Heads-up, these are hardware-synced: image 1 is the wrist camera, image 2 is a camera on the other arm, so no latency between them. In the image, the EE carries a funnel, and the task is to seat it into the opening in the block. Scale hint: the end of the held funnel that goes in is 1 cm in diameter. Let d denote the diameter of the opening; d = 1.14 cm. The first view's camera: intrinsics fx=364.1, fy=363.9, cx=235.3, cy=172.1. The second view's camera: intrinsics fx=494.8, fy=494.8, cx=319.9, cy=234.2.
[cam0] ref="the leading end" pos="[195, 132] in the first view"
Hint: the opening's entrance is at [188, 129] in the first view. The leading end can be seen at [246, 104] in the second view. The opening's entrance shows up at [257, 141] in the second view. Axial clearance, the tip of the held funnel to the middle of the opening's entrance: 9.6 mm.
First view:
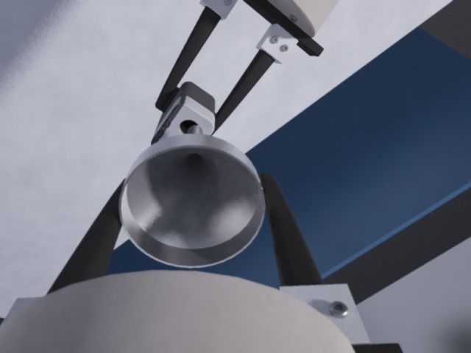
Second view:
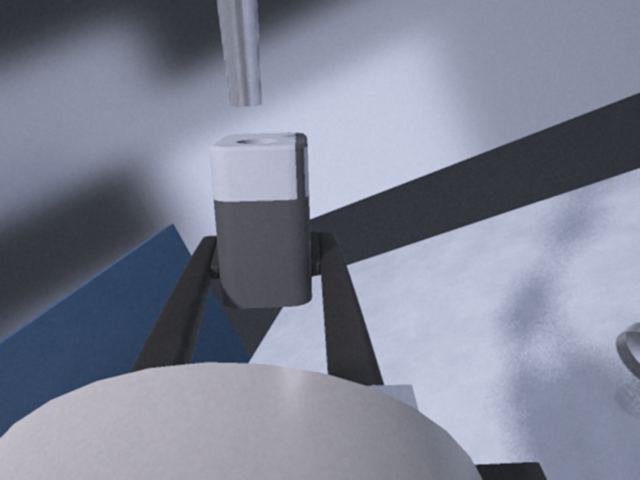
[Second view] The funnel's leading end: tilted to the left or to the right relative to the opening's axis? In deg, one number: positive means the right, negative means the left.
+1

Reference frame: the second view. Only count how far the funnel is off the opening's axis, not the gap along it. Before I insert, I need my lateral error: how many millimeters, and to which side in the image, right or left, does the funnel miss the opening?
2 mm, left

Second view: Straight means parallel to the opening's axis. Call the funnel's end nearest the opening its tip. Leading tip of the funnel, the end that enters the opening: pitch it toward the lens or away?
Toward the lens

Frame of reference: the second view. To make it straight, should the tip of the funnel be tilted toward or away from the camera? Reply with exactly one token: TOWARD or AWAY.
TOWARD

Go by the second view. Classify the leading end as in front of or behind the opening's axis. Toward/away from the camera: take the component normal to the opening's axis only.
In front

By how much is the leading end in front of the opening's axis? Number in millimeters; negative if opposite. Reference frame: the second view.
+4
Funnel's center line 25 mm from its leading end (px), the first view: [194, 151]
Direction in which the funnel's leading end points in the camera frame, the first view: [-0.09, -0.46, 0.89]
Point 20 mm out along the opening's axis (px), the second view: [253, 61]
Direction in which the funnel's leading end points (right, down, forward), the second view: [0.04, 0.93, 0.36]
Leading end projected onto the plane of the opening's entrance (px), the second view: [248, 143]
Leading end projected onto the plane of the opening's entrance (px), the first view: [196, 125]

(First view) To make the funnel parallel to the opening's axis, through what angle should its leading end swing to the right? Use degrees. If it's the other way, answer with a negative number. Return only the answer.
+2
